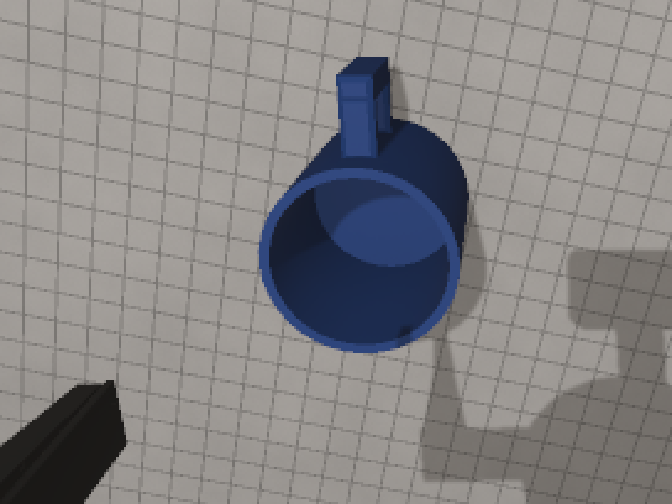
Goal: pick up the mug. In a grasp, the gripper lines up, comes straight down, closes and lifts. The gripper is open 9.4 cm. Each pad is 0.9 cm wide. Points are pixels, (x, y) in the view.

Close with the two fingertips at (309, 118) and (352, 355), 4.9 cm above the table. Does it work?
Yes.
